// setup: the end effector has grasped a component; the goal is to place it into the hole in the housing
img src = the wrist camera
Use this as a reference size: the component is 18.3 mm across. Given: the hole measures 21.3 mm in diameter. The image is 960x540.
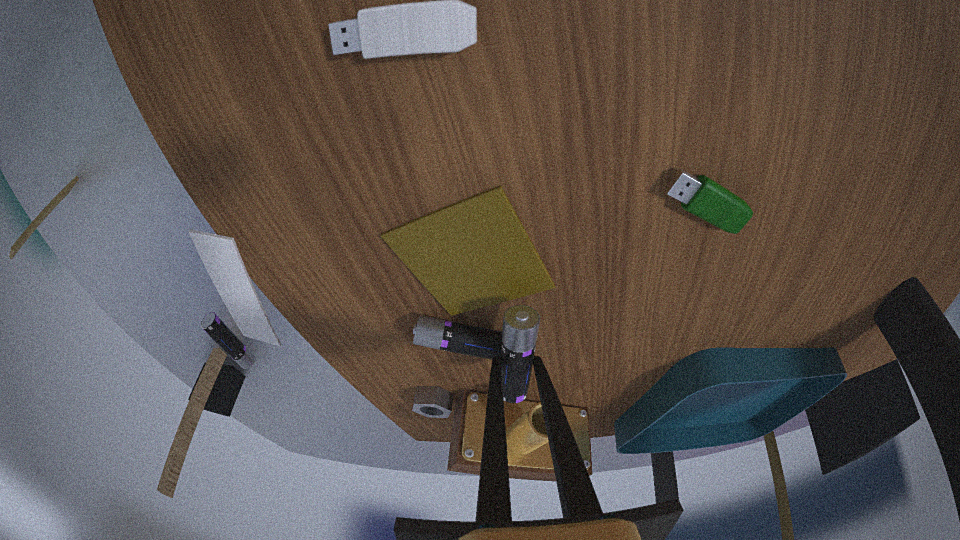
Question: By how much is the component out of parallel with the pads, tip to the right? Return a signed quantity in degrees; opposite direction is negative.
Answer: -1
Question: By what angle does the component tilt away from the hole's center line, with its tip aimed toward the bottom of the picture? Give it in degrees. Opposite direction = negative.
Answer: 11
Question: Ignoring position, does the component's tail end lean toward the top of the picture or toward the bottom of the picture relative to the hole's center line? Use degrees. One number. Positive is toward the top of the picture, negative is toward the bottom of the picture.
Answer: 11
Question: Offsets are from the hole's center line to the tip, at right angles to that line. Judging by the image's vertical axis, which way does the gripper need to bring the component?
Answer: Down
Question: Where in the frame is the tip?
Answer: (512, 391)
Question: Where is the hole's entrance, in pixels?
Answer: (546, 419)
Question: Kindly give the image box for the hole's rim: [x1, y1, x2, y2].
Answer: [532, 406, 560, 433]
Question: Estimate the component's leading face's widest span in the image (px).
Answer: 29 px
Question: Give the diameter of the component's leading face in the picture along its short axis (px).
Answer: 24 px
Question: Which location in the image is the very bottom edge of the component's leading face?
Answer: (513, 403)
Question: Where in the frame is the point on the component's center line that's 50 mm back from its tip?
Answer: (519, 337)
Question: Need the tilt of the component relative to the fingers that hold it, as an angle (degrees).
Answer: 71°
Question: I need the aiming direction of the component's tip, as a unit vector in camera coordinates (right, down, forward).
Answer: [-0.01, 0.82, 0.58]
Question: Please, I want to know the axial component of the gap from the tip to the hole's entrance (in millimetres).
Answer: 27.6 mm
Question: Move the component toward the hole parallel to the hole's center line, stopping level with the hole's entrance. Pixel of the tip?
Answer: (498, 406)
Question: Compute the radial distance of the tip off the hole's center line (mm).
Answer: 36.1 mm
